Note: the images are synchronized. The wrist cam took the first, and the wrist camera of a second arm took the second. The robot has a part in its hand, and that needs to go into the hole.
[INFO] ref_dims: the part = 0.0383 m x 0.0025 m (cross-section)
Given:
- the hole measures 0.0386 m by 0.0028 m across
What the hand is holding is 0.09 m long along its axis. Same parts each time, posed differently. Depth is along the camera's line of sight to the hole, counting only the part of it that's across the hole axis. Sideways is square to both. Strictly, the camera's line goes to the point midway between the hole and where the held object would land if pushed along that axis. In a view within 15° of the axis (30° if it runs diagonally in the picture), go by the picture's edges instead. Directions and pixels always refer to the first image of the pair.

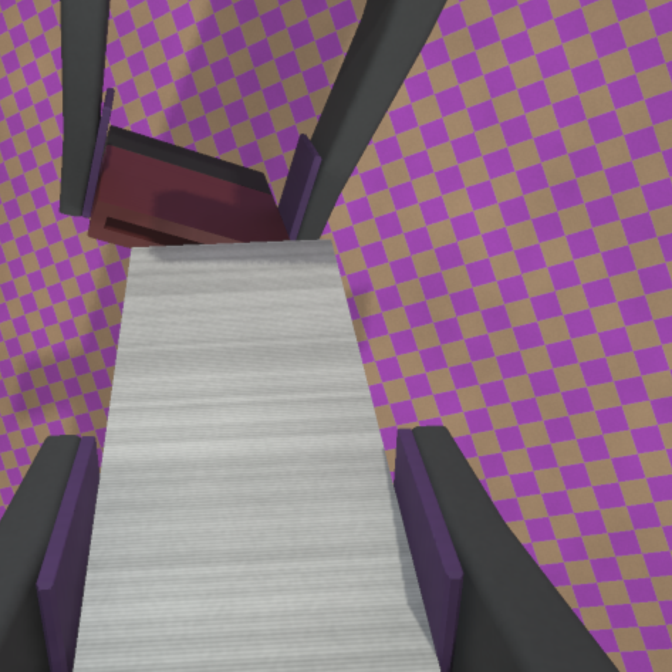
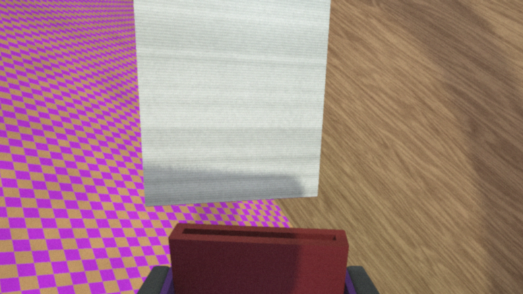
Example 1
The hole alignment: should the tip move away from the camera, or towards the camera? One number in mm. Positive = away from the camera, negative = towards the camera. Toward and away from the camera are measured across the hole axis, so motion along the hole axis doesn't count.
+4.6

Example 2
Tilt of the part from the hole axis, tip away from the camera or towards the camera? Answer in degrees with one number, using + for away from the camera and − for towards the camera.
-8

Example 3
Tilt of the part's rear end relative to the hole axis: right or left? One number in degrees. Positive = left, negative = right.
+5

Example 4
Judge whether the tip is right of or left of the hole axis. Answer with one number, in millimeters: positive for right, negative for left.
+7.2

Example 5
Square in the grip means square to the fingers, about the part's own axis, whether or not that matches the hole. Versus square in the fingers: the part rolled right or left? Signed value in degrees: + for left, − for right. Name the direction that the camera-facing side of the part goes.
0

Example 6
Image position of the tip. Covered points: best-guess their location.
x=231, y=248

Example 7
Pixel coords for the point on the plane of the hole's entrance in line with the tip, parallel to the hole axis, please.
x=226, y=222

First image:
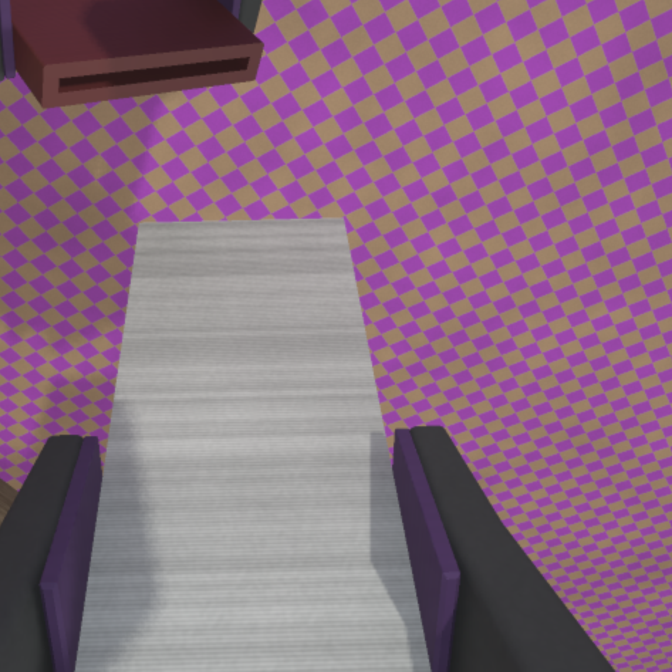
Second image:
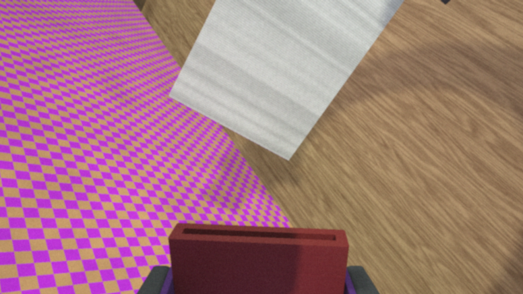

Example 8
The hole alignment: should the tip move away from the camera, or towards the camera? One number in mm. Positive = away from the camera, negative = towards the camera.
-21.4

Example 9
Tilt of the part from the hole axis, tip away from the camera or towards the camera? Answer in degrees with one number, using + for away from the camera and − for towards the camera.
+25

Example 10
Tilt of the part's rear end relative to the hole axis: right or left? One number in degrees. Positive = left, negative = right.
+22

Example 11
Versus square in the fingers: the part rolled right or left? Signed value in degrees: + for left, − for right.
0

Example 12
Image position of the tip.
x=241, y=225

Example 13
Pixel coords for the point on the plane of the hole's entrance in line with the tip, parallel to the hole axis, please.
x=185, y=158

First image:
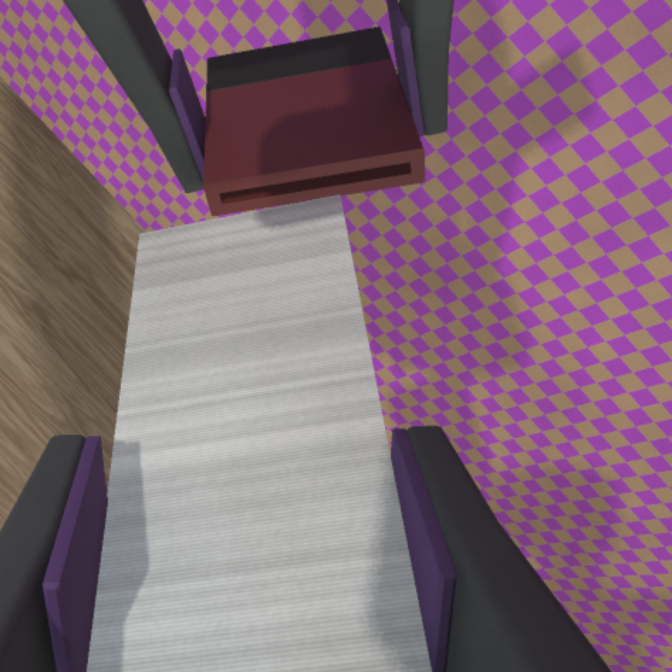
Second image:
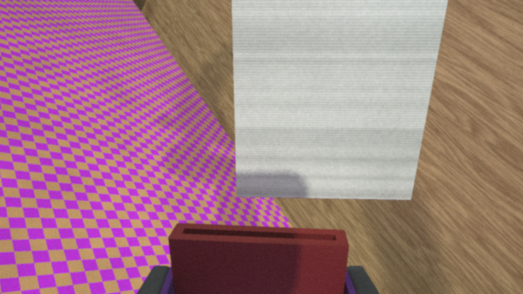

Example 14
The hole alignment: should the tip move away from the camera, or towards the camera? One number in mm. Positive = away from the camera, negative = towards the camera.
+2.9

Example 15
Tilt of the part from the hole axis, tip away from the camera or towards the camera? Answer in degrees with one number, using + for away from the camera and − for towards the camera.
0

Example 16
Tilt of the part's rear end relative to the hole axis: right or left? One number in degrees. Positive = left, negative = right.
0

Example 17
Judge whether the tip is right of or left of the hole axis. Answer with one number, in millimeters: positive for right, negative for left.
-15.1

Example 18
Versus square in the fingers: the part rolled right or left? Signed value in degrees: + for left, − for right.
+12

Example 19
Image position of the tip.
x=239, y=219

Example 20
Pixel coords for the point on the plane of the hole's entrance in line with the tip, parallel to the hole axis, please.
x=238, y=179

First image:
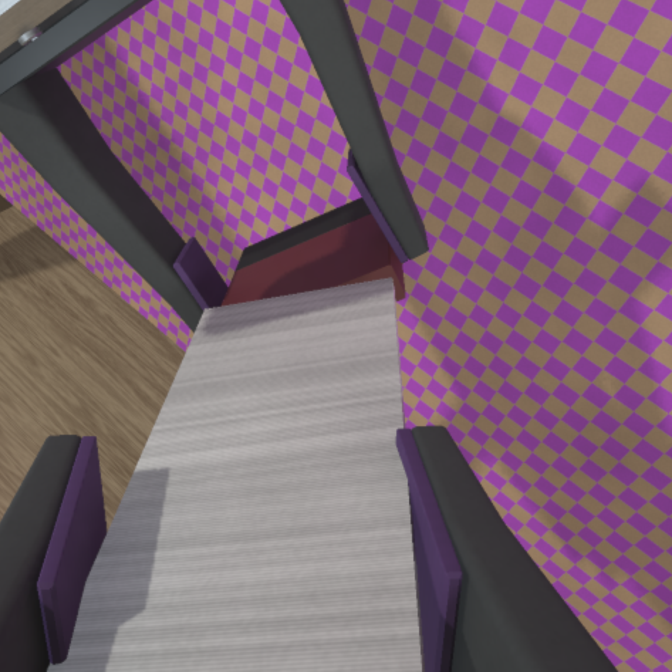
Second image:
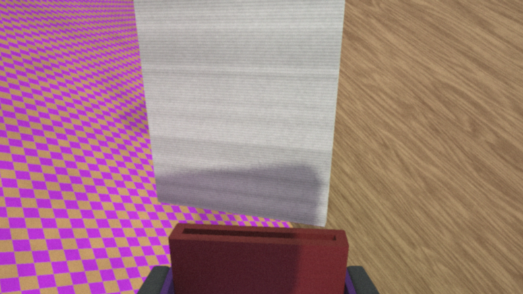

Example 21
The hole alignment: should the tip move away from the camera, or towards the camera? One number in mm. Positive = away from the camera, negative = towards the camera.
+9.5

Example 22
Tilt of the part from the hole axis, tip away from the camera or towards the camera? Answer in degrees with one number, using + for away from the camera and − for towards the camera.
0

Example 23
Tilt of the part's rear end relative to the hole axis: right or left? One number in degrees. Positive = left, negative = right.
0

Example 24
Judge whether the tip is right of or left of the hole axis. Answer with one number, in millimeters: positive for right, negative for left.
-2.0

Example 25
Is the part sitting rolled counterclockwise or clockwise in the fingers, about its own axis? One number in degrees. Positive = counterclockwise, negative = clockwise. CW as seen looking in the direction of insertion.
+13

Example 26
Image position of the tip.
x=297, y=299

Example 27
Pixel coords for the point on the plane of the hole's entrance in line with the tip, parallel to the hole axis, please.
x=301, y=277
